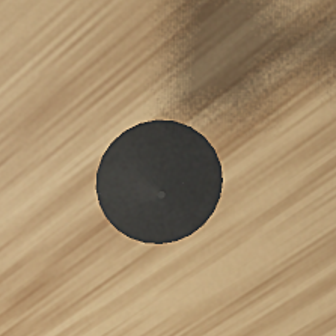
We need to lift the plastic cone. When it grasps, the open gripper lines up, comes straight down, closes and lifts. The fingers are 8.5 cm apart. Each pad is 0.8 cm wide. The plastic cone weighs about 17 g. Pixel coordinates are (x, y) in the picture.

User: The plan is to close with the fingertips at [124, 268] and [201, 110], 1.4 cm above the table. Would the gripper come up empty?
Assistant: Yes.
